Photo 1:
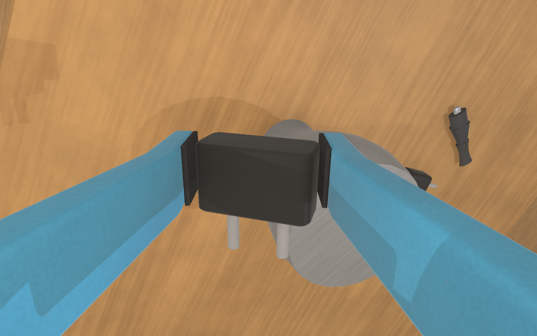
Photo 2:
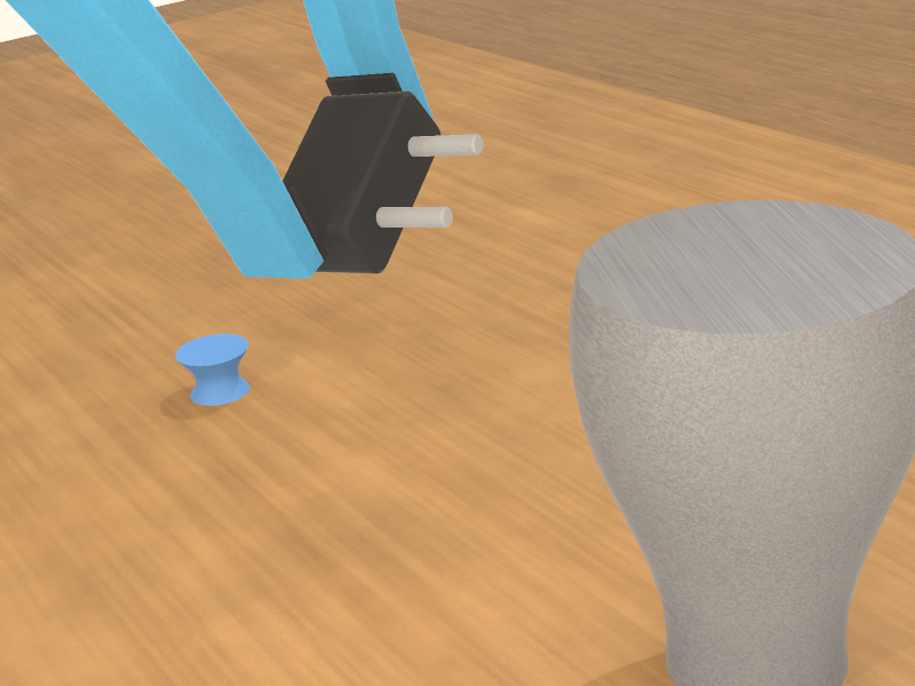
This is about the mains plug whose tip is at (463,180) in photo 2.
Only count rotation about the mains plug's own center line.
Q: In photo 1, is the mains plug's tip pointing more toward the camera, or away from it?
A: Away
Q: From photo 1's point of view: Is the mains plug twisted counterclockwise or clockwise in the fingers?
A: Clockwise
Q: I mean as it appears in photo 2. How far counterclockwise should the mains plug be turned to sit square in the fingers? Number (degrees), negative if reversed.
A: -17
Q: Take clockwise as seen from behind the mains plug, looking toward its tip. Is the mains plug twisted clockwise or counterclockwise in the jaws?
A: Clockwise
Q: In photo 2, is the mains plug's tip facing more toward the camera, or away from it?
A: Toward
